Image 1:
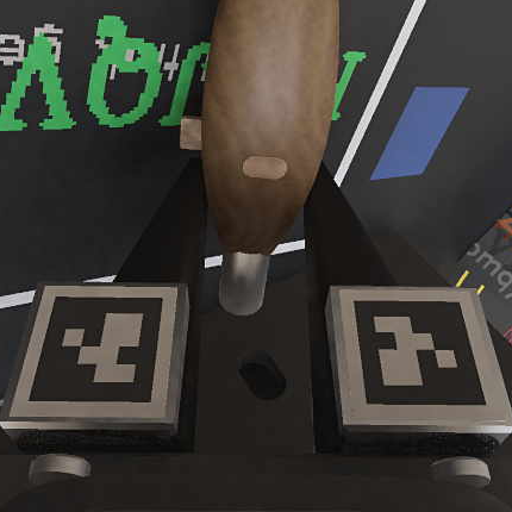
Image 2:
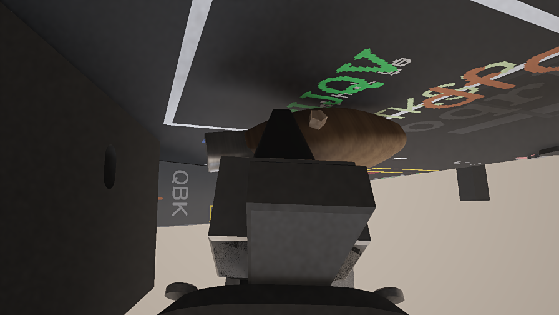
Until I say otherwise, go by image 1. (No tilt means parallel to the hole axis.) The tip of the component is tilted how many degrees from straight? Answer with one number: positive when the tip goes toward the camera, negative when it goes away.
+10°
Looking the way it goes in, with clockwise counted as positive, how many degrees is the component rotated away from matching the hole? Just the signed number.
+31
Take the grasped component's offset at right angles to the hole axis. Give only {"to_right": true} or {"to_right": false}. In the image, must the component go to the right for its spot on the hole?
{"to_right": true}
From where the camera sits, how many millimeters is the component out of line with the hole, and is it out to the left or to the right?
5.5 mm, to the left
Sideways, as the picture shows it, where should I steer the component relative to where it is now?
Further right
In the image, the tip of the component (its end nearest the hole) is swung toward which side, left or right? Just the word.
left
